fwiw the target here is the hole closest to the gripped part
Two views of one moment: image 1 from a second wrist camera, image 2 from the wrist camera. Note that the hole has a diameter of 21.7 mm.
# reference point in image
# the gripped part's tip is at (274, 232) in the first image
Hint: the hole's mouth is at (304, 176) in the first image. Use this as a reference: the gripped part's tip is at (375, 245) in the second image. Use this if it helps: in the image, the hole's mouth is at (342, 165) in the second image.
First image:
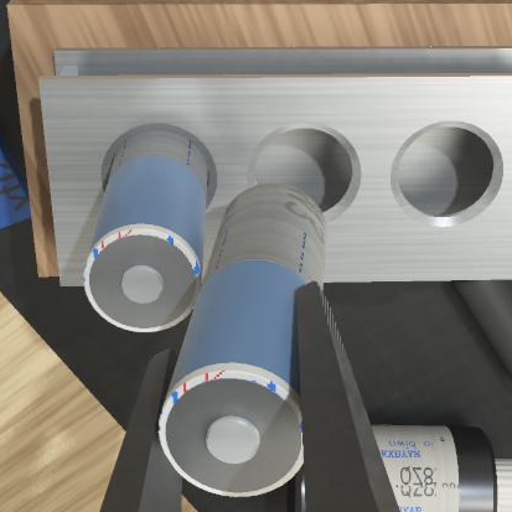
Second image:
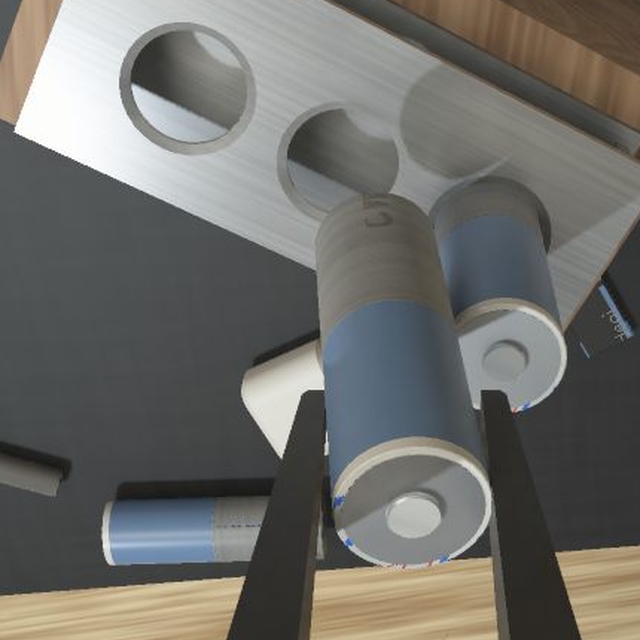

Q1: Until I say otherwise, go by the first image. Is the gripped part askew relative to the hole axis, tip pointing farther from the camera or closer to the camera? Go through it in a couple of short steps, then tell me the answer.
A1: Tip at (274, 232)
50 mm back along its center line: (248, 362)
If it were straight, that would be at (285, 370)
The difference has a component of 10.6 px closer to the camera
At about 5.47 px/mm, that's 10.6 / 5.47 = 1.9 mm
Its back end leans asin(1.9 / 50) = 2° that way, so its tip points farther from the camera
So: farther

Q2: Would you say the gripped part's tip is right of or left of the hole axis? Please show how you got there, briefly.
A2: Tip at (274, 232), hole at (304, 176)
Gap along the axis ≈ 28.3 mm
Pushed straight in, it lands at (269, 177)
Its miss has a component of 34.2 px left
Scale that way ≈ 4.54 px/mm
Offset = 34.2 / 4.54 = 7.5 mm
So: left
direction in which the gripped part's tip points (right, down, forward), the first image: [0.06, -0.44, 0.89]
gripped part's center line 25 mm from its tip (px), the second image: (386, 323)
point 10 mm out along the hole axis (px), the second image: (340, 186)
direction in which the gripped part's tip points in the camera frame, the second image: [-0.10, -0.59, 0.80]
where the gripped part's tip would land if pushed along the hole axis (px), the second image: (378, 182)

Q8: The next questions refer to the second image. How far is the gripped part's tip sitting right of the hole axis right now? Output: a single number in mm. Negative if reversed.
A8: 7.0
